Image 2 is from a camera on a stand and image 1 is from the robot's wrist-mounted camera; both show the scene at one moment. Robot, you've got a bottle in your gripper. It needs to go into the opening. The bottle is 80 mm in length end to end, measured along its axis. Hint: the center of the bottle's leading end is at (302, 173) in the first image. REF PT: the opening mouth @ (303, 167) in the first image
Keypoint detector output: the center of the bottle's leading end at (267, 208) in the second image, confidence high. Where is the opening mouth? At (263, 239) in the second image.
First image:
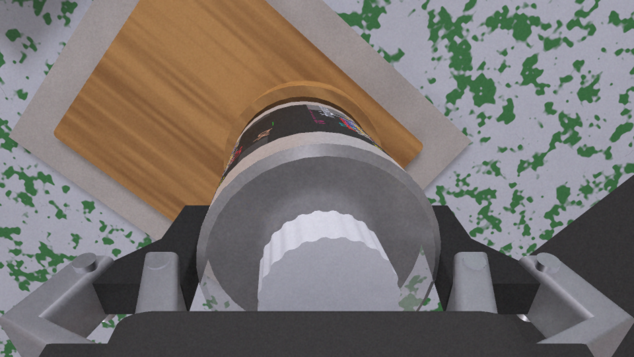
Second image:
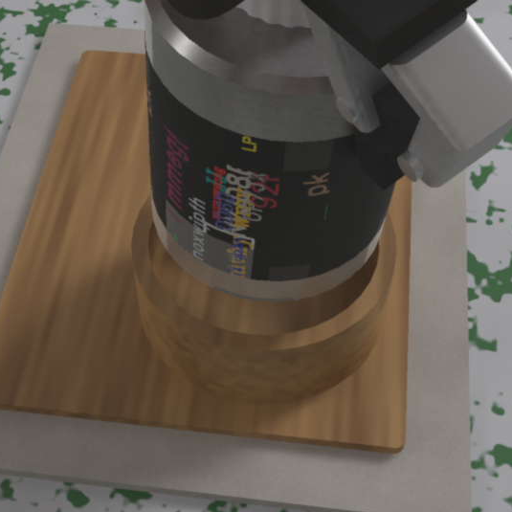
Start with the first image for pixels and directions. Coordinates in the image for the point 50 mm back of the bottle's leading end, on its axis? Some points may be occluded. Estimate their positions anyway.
(315, 231)
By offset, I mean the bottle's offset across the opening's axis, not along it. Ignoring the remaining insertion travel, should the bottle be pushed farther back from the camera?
Yes.
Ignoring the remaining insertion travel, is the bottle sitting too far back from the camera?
No.
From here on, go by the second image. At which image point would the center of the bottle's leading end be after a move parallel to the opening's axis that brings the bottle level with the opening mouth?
(266, 238)
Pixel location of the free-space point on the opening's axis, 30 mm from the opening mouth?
(265, 150)
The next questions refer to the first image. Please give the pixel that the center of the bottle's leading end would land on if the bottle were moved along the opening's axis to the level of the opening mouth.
(303, 165)
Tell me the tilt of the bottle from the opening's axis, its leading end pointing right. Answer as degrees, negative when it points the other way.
-5
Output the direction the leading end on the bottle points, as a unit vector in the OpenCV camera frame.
[-0.09, -0.32, 0.94]
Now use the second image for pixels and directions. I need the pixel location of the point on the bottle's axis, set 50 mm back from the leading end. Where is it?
(286, 49)
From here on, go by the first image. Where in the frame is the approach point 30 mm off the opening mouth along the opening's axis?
(300, 193)
